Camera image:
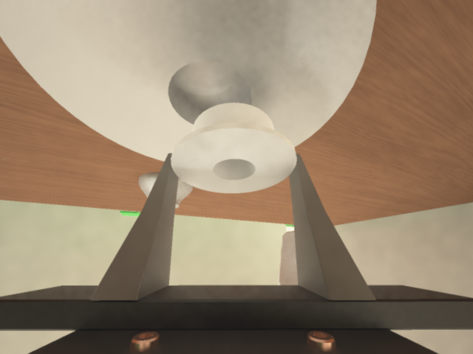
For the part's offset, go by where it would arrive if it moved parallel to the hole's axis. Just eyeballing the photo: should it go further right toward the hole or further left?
It should go further left.
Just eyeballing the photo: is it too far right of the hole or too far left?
It's too far right.
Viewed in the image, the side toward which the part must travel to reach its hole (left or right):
Left
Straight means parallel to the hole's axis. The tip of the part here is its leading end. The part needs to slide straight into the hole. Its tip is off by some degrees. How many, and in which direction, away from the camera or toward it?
3 degrees, away from the camera.
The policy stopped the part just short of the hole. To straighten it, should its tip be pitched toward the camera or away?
Its tip should be pitched toward the camera.
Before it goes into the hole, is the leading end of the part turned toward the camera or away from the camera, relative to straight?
away
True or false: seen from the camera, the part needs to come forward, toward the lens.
True
